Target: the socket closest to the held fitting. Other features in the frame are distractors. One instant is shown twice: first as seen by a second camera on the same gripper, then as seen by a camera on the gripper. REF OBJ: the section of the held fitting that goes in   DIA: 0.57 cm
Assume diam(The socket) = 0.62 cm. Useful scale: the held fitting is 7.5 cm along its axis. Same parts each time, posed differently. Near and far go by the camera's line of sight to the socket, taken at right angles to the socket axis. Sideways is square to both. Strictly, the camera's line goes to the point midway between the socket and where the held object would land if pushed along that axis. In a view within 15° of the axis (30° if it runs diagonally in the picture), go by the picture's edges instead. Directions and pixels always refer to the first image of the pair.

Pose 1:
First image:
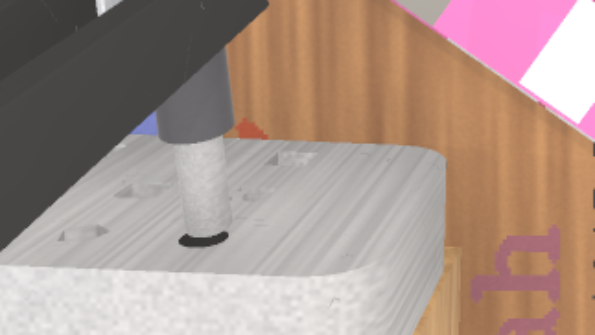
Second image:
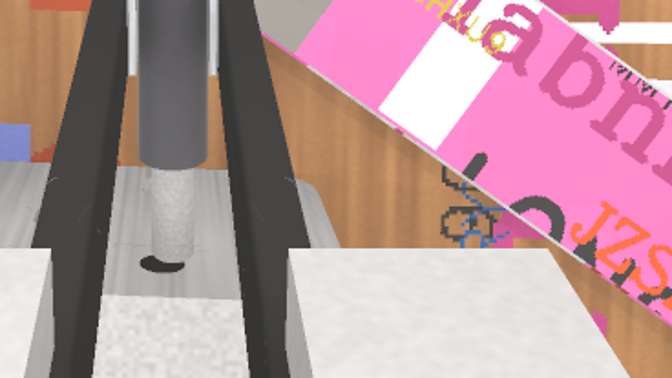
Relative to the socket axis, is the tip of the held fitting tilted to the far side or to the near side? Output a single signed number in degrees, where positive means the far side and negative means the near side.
+8
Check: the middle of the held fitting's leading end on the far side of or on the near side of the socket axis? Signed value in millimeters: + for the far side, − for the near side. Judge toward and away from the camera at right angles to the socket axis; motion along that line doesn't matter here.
-2
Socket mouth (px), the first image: (203, 238)
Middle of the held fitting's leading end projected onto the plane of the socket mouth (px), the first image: (208, 243)

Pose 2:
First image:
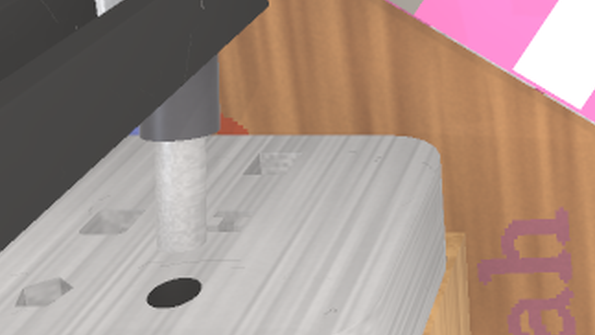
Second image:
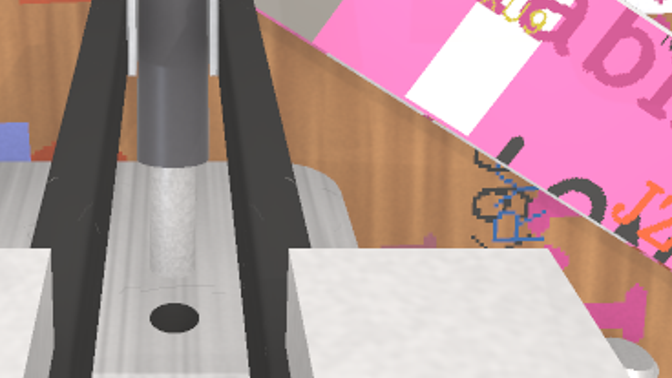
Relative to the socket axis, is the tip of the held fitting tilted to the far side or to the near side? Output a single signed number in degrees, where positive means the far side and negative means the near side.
-11
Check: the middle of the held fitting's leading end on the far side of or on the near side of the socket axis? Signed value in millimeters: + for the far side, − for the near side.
+3
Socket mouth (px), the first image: (174, 292)
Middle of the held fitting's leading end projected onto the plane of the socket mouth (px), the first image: (185, 275)

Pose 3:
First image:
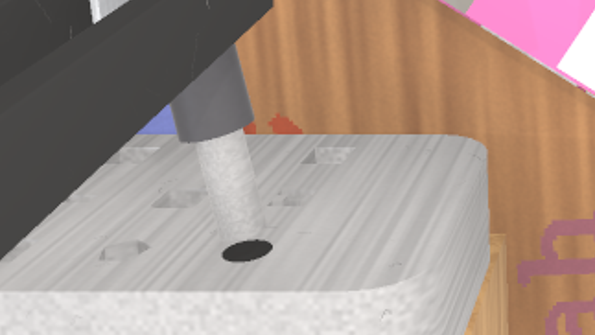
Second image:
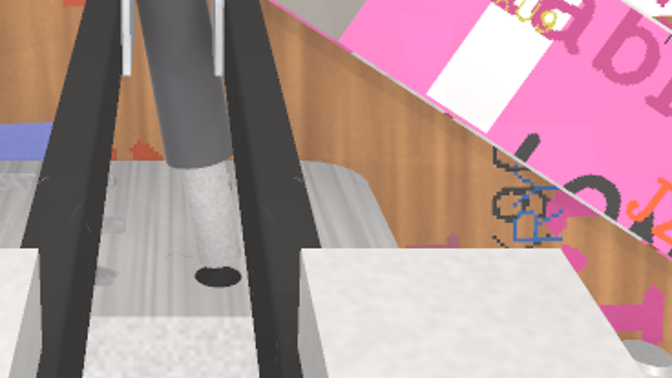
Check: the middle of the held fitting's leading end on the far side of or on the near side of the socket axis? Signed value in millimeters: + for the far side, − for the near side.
-1
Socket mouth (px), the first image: (247, 250)
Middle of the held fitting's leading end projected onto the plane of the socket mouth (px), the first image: (245, 254)

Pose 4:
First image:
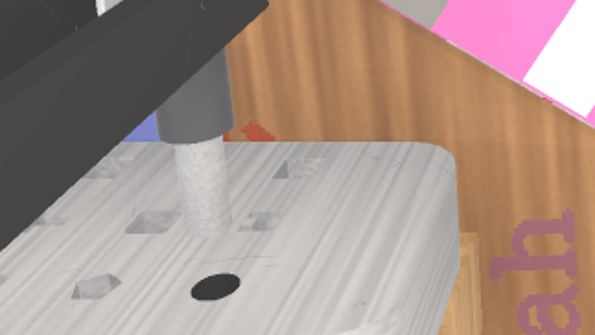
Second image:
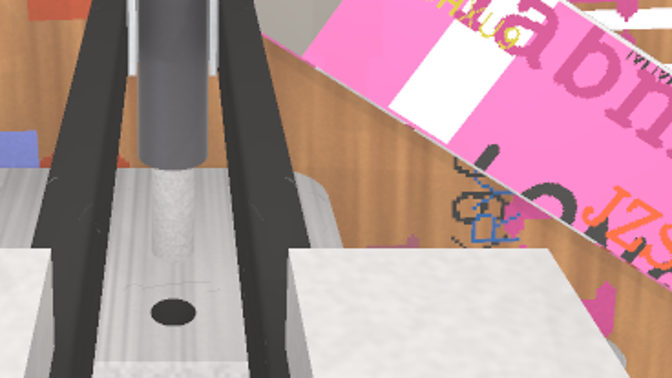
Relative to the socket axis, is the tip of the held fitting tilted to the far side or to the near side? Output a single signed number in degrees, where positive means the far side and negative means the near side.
0
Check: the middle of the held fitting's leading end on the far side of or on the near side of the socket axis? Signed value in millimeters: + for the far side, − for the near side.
0
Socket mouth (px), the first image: (215, 287)
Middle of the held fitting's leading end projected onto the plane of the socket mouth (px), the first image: (216, 286)
